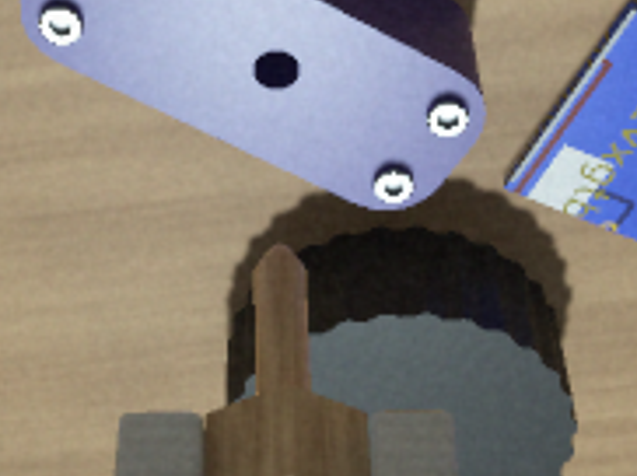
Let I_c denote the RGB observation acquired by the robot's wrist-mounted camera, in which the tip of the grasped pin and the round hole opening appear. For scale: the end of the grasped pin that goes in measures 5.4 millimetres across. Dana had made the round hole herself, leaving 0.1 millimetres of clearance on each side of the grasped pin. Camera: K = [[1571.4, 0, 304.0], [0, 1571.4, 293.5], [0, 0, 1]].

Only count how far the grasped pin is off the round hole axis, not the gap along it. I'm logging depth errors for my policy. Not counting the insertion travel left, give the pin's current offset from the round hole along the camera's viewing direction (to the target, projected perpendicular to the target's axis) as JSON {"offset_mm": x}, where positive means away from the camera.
{"offset_mm": 2.4}
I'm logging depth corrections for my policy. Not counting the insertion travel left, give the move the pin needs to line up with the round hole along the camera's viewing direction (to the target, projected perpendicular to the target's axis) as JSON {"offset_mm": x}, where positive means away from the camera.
{"offset_mm": -2.4}
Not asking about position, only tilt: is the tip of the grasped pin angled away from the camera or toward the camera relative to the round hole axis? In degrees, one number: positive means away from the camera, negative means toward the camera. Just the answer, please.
-5
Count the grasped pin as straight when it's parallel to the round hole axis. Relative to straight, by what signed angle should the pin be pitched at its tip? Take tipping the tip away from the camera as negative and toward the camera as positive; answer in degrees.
-5°
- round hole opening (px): (276, 70)
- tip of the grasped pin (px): (279, 251)
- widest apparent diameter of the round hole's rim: 47 px
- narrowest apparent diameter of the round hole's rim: 39 px
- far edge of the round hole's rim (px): (276, 89)
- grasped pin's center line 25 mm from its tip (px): (285, 438)
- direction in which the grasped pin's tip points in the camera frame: [-0.03, -0.73, 0.69]
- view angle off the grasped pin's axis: 45°
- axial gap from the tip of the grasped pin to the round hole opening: 3.05 cm
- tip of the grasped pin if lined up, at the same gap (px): (276, 233)
